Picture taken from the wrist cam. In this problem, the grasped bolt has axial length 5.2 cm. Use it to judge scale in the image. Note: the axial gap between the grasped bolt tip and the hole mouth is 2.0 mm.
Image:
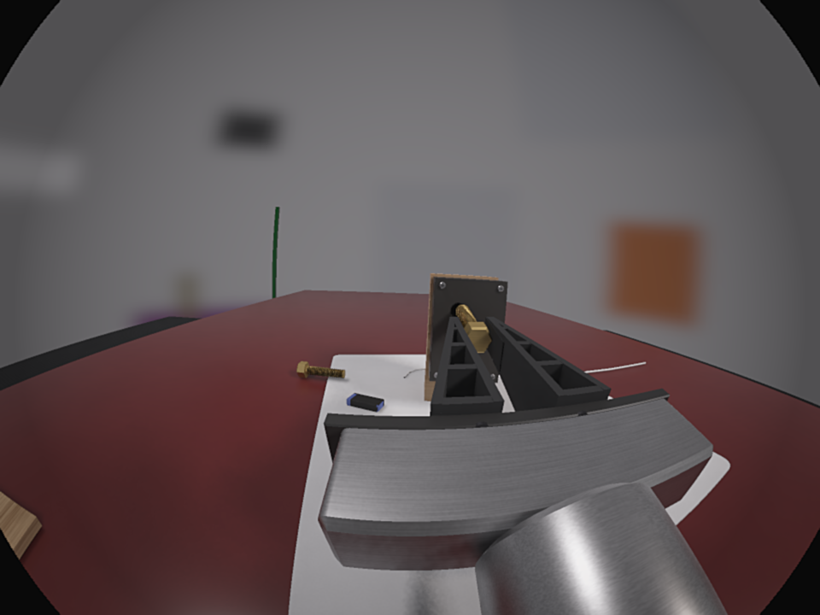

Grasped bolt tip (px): (462, 311)
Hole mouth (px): (457, 311)
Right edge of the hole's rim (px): (465, 311)
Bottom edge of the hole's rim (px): (457, 318)
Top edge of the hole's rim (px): (458, 303)
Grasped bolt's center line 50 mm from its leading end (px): (477, 339)
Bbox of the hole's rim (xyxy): [450, 303, 465, 318]
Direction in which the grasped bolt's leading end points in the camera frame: [0.00, -0.30, 0.95]
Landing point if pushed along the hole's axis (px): (462, 310)

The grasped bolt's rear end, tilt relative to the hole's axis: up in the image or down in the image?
Down

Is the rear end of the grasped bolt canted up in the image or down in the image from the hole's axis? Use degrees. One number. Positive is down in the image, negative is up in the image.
11

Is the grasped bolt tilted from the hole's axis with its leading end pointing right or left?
Left

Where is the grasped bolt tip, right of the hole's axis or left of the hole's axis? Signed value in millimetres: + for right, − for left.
3.0

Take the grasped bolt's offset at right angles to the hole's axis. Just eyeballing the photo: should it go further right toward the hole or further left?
It should go further left.
